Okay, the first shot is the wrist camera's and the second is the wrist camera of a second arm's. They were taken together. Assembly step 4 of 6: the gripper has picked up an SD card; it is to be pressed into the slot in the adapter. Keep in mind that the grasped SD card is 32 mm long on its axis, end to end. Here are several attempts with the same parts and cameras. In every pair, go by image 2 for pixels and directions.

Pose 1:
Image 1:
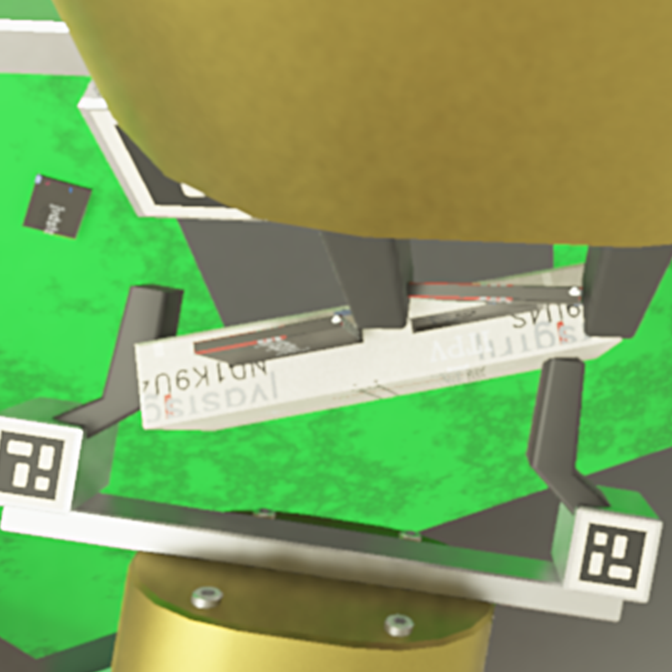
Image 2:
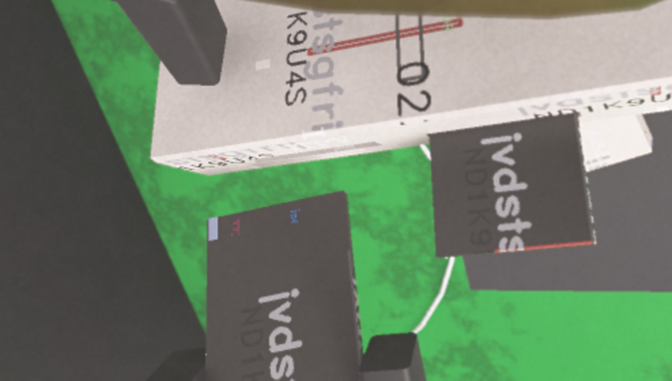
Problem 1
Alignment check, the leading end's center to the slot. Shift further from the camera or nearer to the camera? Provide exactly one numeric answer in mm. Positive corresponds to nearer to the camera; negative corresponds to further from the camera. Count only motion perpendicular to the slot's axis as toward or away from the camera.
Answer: +3.8

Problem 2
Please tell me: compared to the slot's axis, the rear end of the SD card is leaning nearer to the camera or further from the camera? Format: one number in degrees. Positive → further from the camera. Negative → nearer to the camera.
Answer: -10

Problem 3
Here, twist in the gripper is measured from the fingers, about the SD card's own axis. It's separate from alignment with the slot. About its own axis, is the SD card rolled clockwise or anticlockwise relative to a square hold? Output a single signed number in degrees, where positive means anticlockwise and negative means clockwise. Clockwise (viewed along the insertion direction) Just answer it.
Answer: 0

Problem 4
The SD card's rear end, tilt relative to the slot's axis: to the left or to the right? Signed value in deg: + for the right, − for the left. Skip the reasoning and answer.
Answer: +4
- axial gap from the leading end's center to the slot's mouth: 8.3 mm

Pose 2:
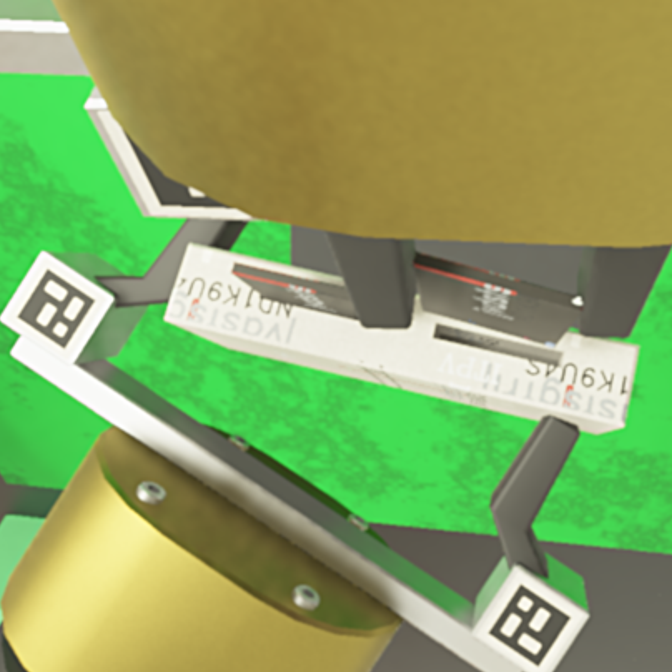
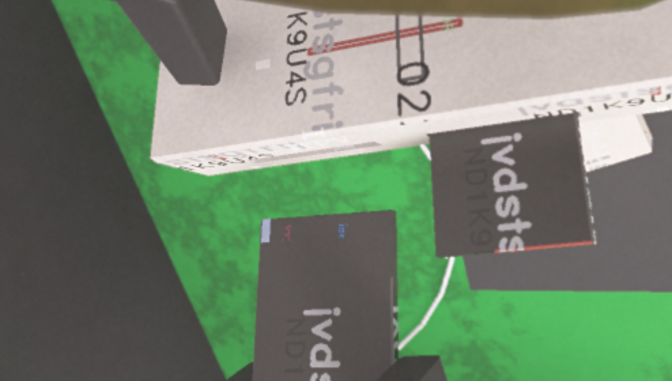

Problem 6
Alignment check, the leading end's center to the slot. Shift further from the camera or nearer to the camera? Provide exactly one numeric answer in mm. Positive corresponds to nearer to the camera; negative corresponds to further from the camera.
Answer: +0.5

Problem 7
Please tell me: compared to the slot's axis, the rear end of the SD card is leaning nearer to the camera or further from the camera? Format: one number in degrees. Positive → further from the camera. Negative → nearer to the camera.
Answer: +2

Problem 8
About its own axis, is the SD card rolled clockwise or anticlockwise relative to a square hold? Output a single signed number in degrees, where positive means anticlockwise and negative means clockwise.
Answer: -13

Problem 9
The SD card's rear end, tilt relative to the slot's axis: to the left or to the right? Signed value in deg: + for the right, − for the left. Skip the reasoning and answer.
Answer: -1
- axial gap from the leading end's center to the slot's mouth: 10.6 mm

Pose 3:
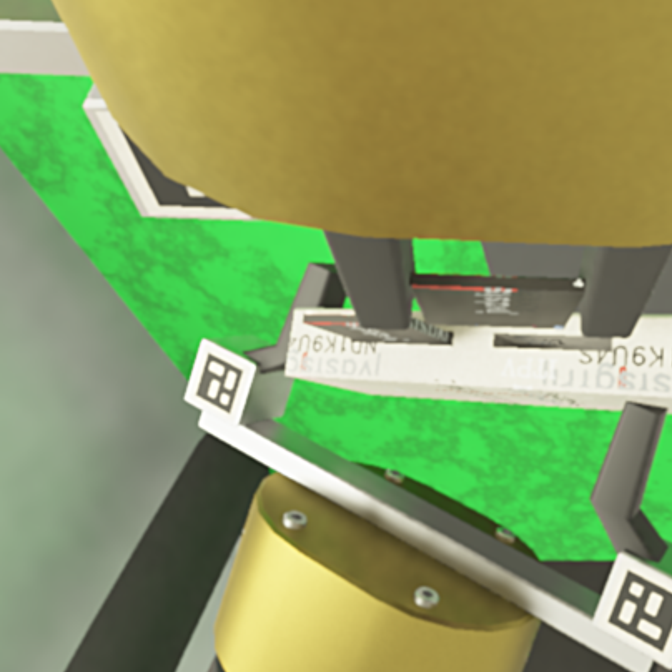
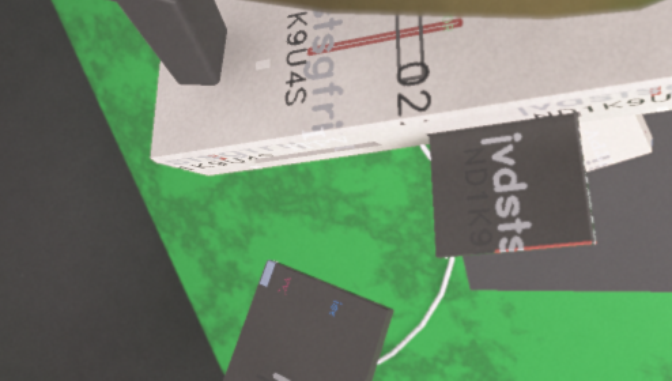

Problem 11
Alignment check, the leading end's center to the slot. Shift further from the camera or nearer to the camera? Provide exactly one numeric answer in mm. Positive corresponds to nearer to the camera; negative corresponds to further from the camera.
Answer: -1.8

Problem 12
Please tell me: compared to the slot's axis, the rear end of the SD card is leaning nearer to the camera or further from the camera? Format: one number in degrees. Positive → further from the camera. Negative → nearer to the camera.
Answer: +11

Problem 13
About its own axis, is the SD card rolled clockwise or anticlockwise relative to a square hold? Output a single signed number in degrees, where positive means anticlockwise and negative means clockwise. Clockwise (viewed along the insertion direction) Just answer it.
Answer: 0

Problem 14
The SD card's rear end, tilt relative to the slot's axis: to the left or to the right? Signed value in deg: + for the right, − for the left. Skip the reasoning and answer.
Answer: -19
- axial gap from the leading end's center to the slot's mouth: 21.6 mm

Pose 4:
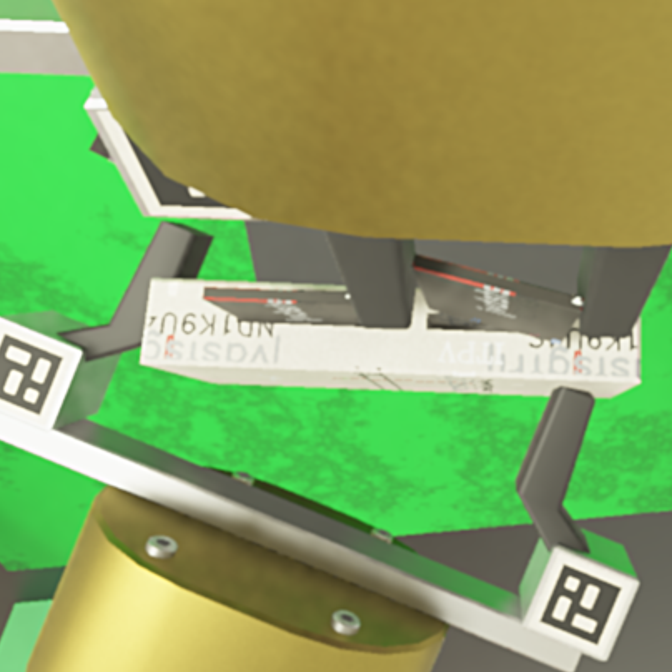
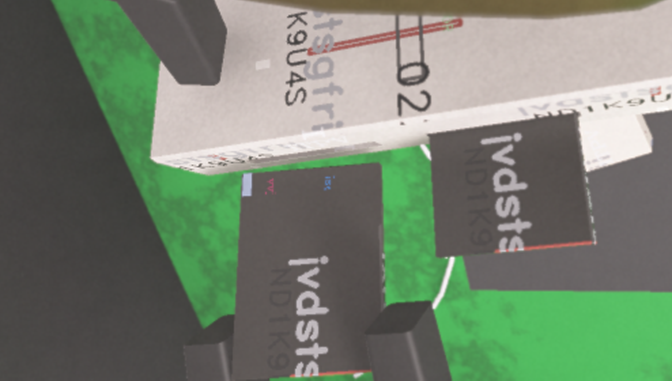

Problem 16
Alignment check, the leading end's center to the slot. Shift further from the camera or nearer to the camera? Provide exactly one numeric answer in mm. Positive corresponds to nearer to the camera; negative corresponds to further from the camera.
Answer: -0.1

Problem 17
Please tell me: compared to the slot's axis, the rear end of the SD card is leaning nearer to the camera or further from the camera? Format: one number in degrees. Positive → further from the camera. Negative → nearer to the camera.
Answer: 0

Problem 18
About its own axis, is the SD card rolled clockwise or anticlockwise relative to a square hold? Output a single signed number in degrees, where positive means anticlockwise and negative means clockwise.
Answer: -13

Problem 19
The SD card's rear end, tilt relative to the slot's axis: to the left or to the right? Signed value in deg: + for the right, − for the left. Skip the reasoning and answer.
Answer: 0
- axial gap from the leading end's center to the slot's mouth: 2.8 mm

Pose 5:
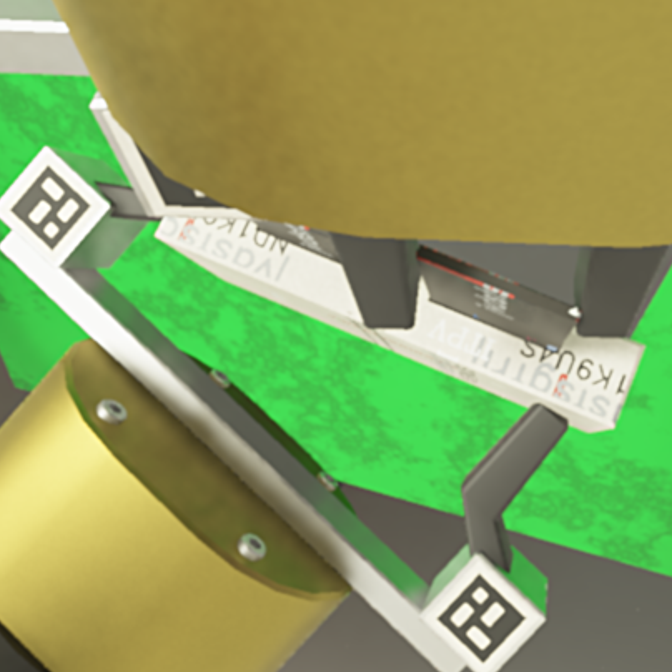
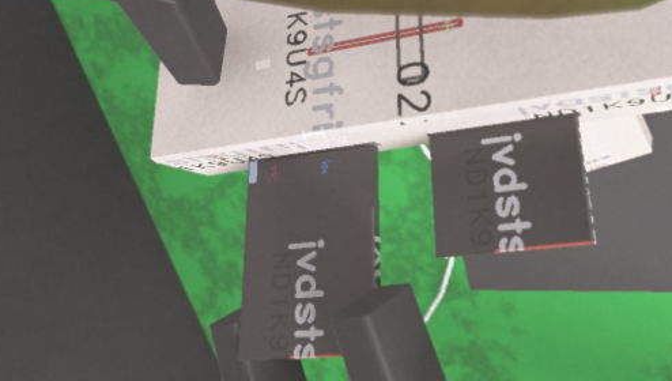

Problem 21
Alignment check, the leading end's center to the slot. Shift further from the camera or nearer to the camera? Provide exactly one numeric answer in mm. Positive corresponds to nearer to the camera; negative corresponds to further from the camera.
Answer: -0.1

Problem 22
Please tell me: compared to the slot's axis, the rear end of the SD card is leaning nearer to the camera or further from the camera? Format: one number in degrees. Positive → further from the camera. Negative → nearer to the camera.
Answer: 0

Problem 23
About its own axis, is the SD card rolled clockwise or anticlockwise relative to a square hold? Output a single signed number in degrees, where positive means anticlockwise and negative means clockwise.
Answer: -20

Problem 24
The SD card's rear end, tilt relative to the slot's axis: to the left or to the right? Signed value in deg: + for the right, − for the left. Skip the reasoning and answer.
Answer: 0
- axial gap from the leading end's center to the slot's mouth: 0.2 mm

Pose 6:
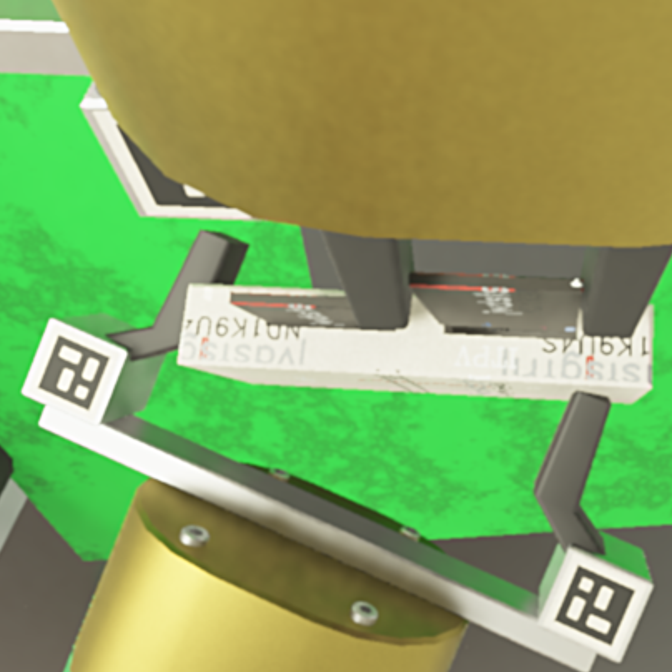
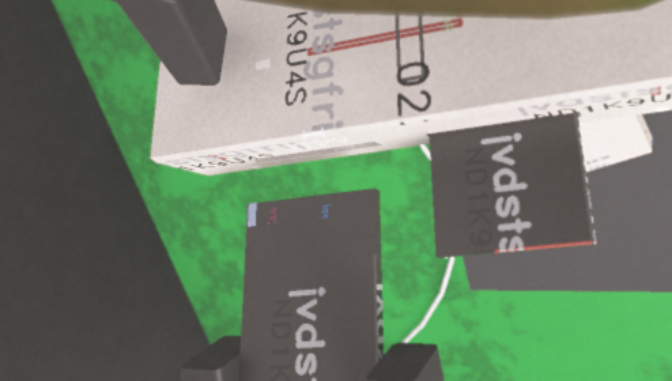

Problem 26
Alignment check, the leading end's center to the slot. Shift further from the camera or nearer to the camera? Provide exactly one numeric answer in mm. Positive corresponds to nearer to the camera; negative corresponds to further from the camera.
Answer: -0.1

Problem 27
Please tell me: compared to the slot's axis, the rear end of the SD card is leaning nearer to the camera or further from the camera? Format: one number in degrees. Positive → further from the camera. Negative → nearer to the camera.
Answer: 0

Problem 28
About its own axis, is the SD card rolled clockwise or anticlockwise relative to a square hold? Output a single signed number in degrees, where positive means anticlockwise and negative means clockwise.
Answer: -1

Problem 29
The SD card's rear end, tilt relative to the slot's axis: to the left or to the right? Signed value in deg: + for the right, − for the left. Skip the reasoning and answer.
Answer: 0
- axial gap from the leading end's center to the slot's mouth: 7.5 mm
